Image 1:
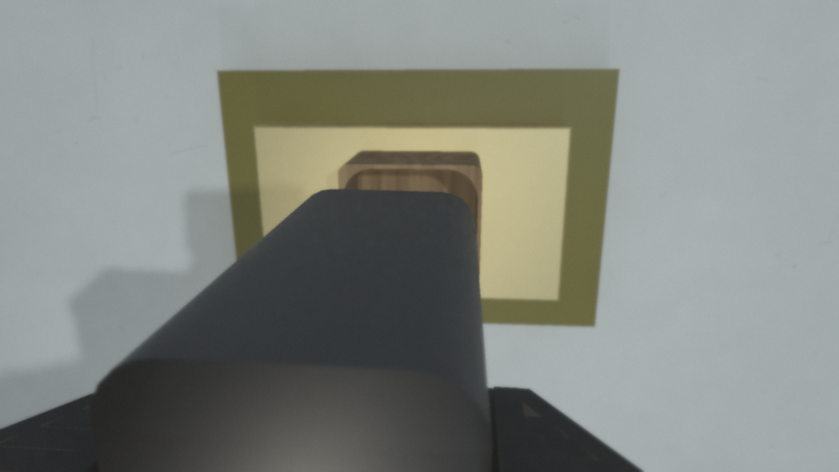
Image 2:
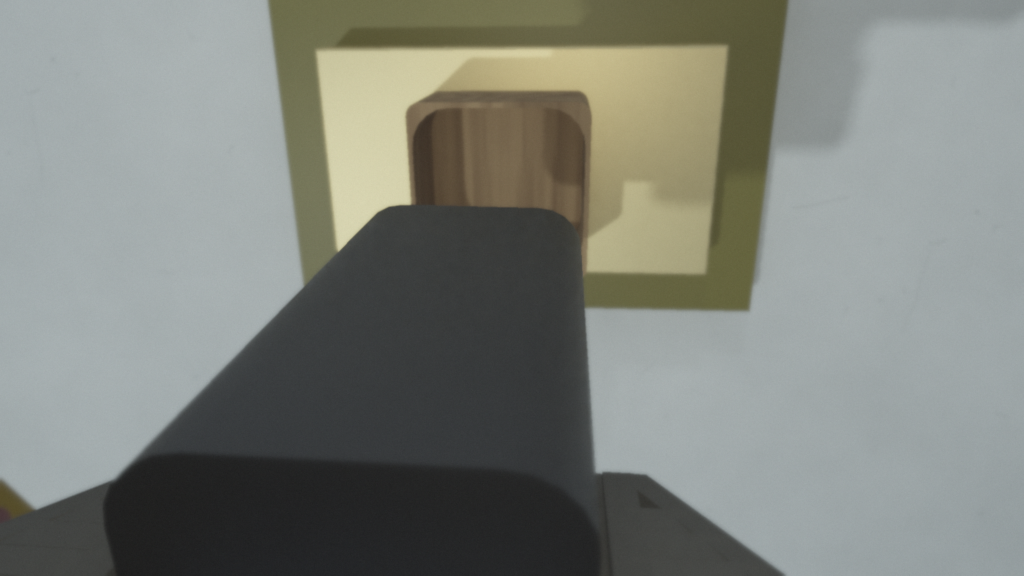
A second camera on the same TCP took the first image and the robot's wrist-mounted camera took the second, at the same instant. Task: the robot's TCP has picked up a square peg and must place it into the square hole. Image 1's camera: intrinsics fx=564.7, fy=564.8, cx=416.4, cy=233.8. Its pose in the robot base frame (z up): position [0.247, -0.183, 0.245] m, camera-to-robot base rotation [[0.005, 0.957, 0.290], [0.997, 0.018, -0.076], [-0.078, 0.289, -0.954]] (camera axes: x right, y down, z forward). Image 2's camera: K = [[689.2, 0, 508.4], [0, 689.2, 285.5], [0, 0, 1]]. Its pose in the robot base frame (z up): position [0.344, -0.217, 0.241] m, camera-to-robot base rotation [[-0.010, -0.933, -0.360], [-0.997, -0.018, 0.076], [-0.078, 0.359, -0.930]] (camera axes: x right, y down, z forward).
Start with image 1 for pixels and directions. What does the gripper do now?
Shift the square peg 3 mm right and 8 mm farther from the camera. Then slide it straight in.
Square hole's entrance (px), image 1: [410, 234]
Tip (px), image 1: [386, 274]
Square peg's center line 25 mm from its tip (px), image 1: [369, 322]
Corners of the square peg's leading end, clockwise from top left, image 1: [297, 187], [477, 192], [470, 355], [306, 348]
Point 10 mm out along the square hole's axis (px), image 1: [407, 244]
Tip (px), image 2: [471, 309]
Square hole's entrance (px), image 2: [498, 194]
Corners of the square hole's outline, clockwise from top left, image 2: [409, 107], [586, 107], [581, 276], [419, 273]
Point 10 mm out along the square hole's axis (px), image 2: [495, 204]
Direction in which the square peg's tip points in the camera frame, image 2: [0.08, -0.36, 0.93]
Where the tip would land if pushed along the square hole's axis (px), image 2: [499, 224]
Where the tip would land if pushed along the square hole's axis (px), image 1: [409, 211]
